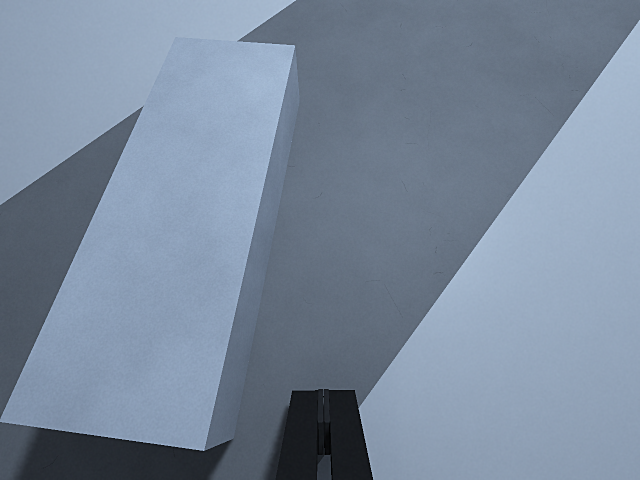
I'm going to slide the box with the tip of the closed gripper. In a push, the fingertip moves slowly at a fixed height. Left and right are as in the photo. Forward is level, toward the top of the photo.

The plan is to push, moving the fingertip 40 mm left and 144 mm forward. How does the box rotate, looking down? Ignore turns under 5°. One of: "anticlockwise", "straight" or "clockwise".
anticlockwise

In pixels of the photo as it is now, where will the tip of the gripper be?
(254, 135)

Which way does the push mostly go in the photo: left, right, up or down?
up
